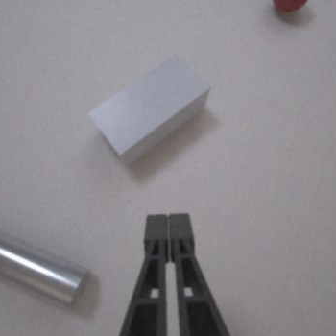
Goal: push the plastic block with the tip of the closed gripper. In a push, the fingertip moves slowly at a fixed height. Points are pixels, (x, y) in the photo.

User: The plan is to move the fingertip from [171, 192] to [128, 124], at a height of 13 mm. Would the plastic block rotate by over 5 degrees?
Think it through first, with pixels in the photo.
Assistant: In the photo, it goes mostly up.
The center of mass is at [151, 109].
The push's line passes left of the center of mass.
Pushing up, left of the center of mass, turns it clockwise.
Answer: Yes
